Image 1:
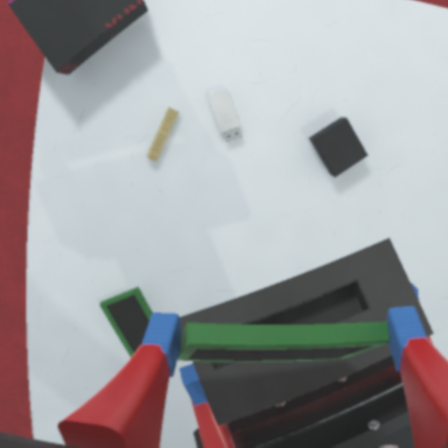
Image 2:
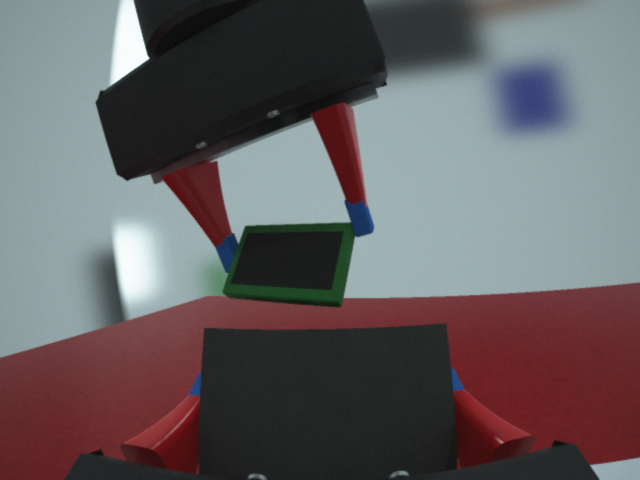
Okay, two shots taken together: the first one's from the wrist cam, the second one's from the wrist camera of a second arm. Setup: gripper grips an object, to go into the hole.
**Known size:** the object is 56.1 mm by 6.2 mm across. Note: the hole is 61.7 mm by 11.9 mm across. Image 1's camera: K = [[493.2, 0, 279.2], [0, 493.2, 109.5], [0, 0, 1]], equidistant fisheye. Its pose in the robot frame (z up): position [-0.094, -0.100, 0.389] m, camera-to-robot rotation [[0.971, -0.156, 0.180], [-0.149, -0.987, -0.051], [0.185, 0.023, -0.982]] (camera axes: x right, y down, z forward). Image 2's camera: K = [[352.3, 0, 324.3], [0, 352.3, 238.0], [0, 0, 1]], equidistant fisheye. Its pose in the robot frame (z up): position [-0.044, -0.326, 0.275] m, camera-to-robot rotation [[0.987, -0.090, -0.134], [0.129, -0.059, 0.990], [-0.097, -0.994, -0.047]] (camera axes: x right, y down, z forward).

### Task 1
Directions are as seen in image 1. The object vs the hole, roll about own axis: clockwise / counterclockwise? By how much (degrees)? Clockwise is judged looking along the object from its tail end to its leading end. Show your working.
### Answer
Across its leading end, its midline runs from (261, 346) to (262, 360)
Matched to the hole, that would run from (258, 346) to (264, 359)
So it's rolled about 20° clockwise
Answer: 20° clockwise
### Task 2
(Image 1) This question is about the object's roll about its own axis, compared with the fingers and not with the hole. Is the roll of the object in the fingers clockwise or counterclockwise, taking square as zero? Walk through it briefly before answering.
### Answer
Across its leading end, its midline runs from (261, 346) to (262, 360)
Square in the fingers, that would run from (261, 346) to (261, 360)
So it's rolled about 2° counterclockwise
Answer: counterclockwise
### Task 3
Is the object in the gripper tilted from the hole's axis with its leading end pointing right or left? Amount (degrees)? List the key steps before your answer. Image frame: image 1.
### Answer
Leading end at (261, 353)
30 mm back along its center line: (287, 339)
If it were straight, that would be at (267, 352)
The difference has a component of 20.2 px right
At about 3.67 px/mm, that's 20.2 / 3.67 = 5.5 mm
Its tail end leans asin(5.5 / 30) = 11° that way, so its leading end points left
Answer: 11° left
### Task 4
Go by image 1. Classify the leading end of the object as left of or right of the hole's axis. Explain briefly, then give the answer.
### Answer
Leading end at (261, 353), hole at (288, 325)
Gap along the axis ≈ 16.9 mm
Pushed straight in, it lands at (259, 353)
Its miss has a component of 28.9 px left
Scale that way ≈ 2.74 px/mm
Offset = 28.9 / 2.74 = 10.5 mm
Answer: left
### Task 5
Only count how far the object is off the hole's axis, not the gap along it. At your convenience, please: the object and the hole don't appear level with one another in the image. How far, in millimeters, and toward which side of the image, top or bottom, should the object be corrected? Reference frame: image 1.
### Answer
Toward the top, 10.6 mm
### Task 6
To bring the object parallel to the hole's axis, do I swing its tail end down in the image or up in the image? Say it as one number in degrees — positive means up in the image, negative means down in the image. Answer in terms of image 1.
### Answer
-7
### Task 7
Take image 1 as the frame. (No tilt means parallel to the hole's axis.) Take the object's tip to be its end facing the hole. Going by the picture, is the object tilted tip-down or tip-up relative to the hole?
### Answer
tip-down
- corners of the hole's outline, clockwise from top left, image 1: (203, 339), (356, 280), (369, 308), (214, 369)
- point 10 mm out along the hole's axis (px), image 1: (291, 323)
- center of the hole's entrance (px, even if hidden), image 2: (310, 342)
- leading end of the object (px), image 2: (276, 300)
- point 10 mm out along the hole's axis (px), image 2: (309, 319)
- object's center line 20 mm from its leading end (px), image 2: (288, 259)
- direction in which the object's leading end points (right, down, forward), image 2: [-0.20, 0.85, -0.49]
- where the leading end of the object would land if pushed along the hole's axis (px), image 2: (275, 339)
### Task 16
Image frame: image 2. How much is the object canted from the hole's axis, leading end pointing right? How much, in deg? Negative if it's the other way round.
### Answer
-13
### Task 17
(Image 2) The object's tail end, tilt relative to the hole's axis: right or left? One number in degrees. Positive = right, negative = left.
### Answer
13
